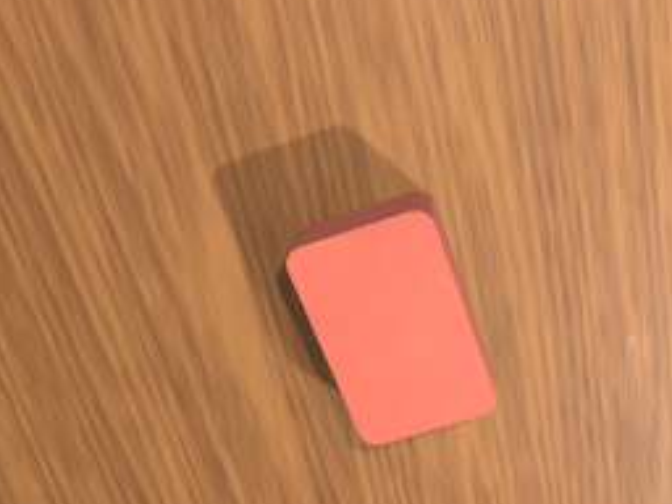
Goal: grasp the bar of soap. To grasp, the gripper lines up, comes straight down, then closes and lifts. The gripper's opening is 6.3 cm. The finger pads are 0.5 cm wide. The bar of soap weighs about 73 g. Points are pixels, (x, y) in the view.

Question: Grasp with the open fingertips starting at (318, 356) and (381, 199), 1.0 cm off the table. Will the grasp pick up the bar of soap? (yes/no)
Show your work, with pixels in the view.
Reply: Way in: clear.
The fingers overlap it by 1.3 cm from their tips.
They meet a corner or a slope.
That's too steep for friction to hold.
Answer: no
